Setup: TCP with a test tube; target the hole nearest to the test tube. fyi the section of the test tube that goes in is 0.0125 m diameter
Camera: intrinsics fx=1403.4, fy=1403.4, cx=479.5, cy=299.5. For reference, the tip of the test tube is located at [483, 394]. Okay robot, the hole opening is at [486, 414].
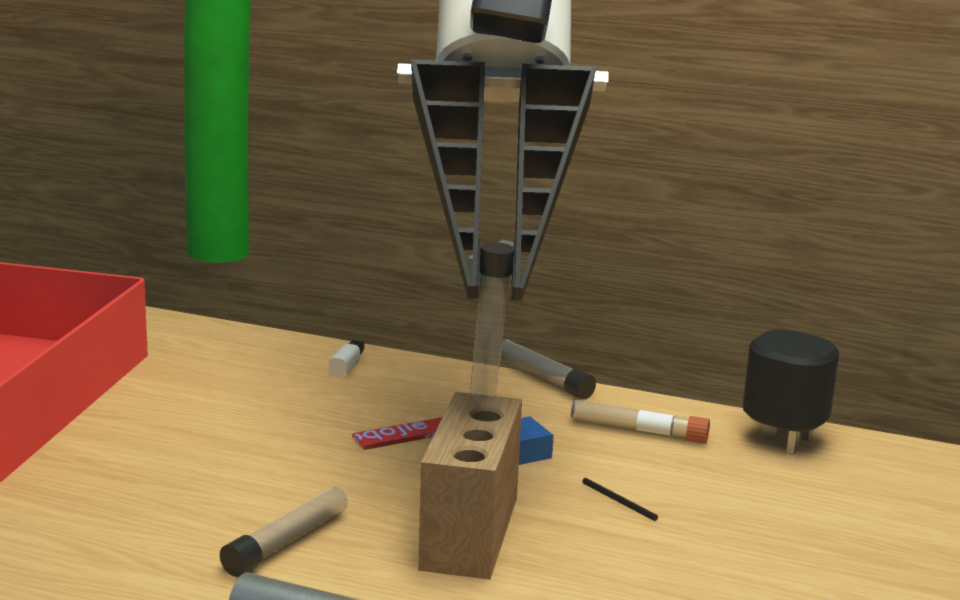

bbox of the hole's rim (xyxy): [471, 408, 500, 420]
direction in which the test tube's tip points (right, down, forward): [-0.09, 0.92, 0.37]
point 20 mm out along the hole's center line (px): [488, 374]
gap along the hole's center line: 10.9 mm
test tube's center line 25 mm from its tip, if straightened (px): [485, 344]
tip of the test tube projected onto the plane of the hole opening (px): [482, 415]

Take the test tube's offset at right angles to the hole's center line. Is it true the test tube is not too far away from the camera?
Yes

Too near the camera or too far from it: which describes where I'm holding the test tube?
Too near the camera.

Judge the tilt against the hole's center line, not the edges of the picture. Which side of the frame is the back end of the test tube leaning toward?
Right
